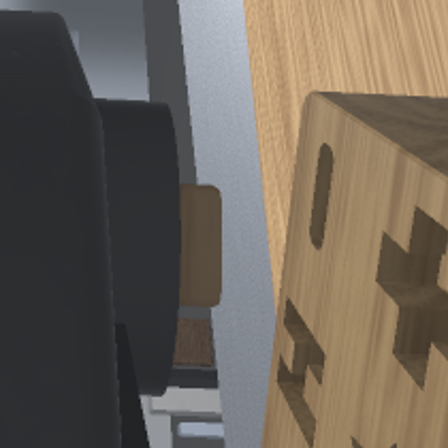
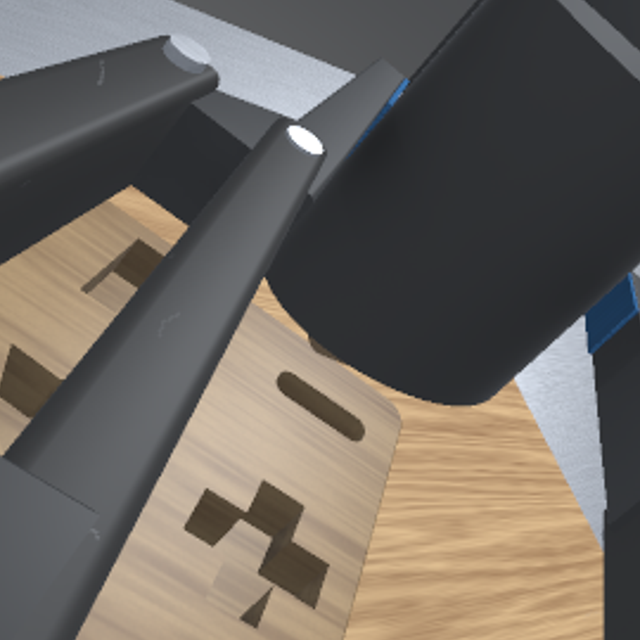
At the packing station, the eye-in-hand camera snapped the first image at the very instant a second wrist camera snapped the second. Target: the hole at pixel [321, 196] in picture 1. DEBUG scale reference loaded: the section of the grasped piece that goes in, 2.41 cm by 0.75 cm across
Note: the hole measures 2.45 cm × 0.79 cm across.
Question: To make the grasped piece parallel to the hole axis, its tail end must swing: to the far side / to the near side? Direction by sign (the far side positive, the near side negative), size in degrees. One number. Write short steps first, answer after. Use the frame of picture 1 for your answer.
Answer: If it were straight, the grasped piece would be seen about 75° from end-on
It's seen about 75° from end-on
Its tail end leans 75 - 75 = 0°
So: 0
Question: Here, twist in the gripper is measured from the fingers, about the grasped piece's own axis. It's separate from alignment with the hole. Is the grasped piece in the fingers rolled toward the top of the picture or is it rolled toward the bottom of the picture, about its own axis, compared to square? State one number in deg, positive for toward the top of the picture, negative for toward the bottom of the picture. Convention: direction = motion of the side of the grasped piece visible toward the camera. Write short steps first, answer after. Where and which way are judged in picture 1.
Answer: Across its leading end, its midline runs from (216, 303) to (216, 188)
Square in the fingers, that would run from (211, 296) to (222, 192)
So it's rolled about 21° toward the top of the picture
So: 21
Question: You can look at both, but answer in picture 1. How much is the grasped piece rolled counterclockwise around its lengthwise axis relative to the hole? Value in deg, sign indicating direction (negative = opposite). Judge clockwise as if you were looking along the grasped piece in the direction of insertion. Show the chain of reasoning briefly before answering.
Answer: Across its leading end, its midline runs from (216, 303) to (216, 188)
Matched to the hole, that would run from (211, 296) to (222, 192)
So it's rolled about 21° counterclockwise
So: 21
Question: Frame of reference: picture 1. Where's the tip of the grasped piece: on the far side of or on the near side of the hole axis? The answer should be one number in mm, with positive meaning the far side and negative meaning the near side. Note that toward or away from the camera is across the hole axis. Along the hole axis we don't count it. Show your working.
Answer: Picture 1: leading end at (216, 245), hole at (321, 196)
Picture 2: leading end at (357, 356), hole at (321, 406)
Let g be the gap along the axis, d the offset away from picture 1's camera, and s the offset downward in picture 1
s ≈ 11.1 mm
In picture 1 it looks 20.2 mm out along the axis: 0.93 g + 0.38 d - 0.01 s = 20.2
In picture 2 it looks -1.9 mm across the axis (right is positive): -0.61 d - 0.79 s = -1.9
Solving: g = 26.4 mm, d = -11.3 mm
So: -11.3
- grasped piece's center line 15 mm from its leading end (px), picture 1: (143, 241)
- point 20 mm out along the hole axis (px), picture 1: (232, 192)
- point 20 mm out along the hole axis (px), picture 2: (374, 352)
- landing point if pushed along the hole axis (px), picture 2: (281, 434)
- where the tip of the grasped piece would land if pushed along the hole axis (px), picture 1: (345, 251)
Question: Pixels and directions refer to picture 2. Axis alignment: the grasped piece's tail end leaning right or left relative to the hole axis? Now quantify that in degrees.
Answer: 1° right
